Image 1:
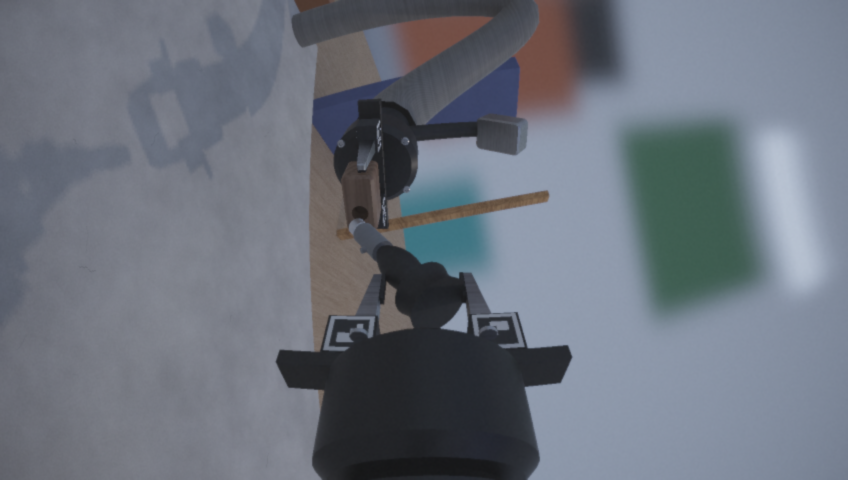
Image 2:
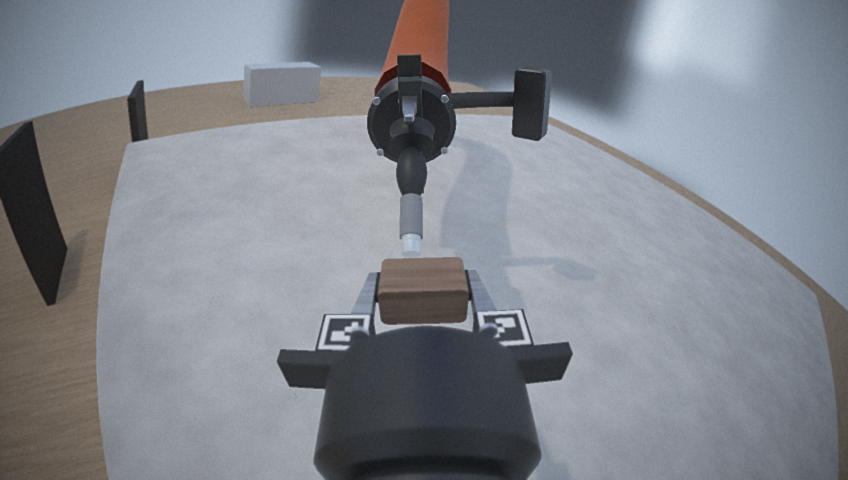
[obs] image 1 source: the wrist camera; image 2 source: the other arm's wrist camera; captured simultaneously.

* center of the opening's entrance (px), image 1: [360, 213]
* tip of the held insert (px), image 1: [356, 226]
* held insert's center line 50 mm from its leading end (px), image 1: [409, 277]
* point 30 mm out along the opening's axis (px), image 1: [351, 245]
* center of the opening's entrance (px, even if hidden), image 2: [410, 272]
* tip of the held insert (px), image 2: [411, 254]
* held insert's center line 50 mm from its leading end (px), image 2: [411, 161]
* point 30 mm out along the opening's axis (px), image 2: [411, 233]
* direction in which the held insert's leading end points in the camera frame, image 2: [0.01, 0.92, -0.39]
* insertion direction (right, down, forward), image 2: [0.02, 0.56, -0.83]
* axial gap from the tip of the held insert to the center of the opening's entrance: 13.0 mm
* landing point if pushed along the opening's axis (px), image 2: [410, 272]
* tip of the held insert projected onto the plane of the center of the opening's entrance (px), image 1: [360, 213]
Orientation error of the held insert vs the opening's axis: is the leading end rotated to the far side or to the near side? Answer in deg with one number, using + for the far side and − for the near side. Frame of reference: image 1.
13
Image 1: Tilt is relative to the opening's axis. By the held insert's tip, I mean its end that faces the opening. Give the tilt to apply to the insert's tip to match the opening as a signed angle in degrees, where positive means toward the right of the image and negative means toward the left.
+31°
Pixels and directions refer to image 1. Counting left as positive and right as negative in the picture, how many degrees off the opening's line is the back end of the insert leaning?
-31°
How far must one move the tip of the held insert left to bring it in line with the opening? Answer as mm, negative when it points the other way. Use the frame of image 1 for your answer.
0.0
